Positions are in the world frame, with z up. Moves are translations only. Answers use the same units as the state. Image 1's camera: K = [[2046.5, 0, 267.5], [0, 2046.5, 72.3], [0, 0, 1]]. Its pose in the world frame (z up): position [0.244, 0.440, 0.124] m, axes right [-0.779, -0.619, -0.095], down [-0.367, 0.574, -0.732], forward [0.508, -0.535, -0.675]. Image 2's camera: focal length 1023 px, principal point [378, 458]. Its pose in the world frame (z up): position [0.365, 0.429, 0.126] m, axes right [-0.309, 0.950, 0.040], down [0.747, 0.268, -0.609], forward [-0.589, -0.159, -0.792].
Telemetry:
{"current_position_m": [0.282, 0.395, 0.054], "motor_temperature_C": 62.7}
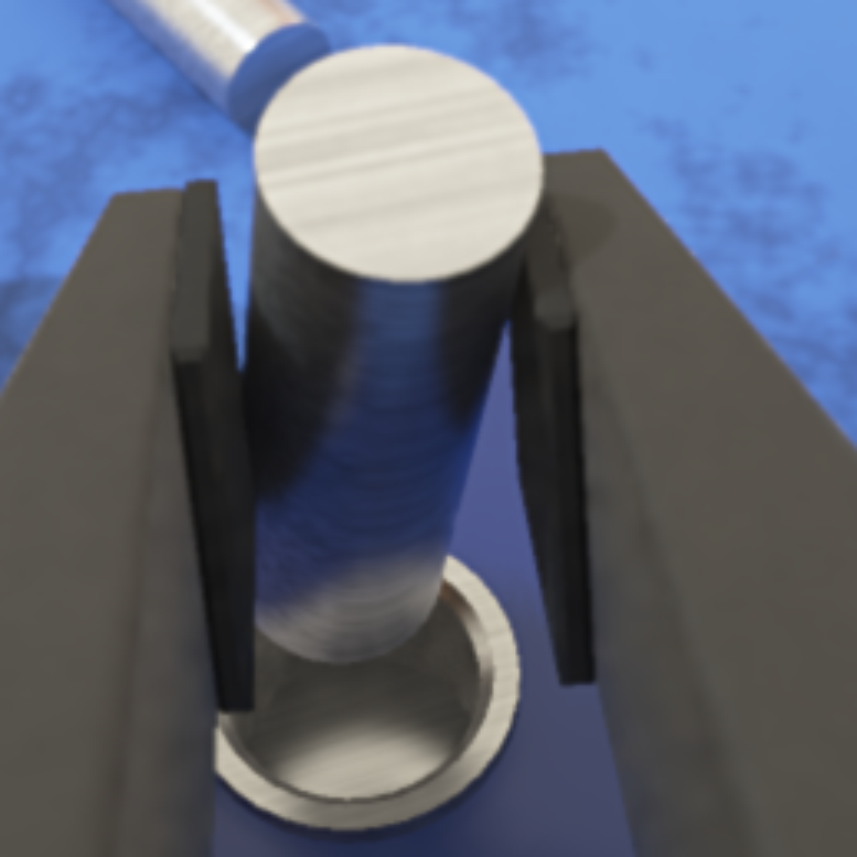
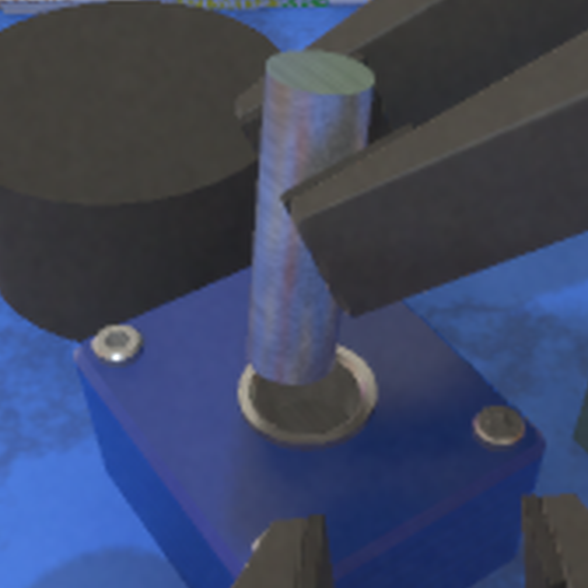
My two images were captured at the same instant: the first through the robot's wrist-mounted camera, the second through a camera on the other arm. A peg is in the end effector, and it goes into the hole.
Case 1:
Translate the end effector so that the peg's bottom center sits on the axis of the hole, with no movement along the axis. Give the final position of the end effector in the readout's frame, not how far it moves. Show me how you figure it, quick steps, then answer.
Now at [0.282, 0.395, 0.054]
Move by [-0.001, 0.002, 0.000]
x: 0.282 - 0.001 = 0.281
y: 0.395 + 0.002 = 0.397
z: 0.054 + 0.000 = 0.054
Final answer: [0.281, 0.397, 0.054]
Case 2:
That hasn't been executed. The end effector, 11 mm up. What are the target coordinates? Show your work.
Now at [0.282, 0.395, 0.054]
Move by [0.000, 0.000, 0.011]
x: 0.282 + 0.000 = 0.282
y: 0.395 + 0.000 = 0.395
z: 0.054 + 0.011 = 0.065
Final answer: [0.282, 0.395, 0.065]
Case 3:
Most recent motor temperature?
62.7 C
